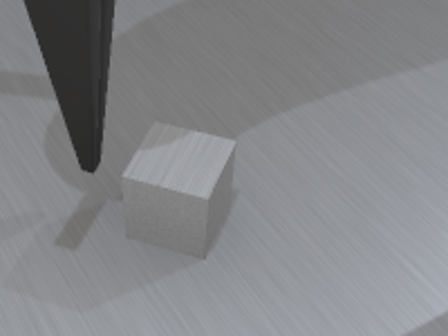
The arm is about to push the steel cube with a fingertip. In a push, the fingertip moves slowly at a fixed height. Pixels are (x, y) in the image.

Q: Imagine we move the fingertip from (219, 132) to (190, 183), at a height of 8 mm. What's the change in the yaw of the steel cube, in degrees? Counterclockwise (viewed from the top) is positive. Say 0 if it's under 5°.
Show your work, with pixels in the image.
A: In the image, it goes mostly down.
The center of mass is at (179, 190). Projected to the push's height, it's at (179, 205).
The push's line passes through the center of mass.
Pushing down, through the center of mass, slides it with almost no turn.
Answer: 0
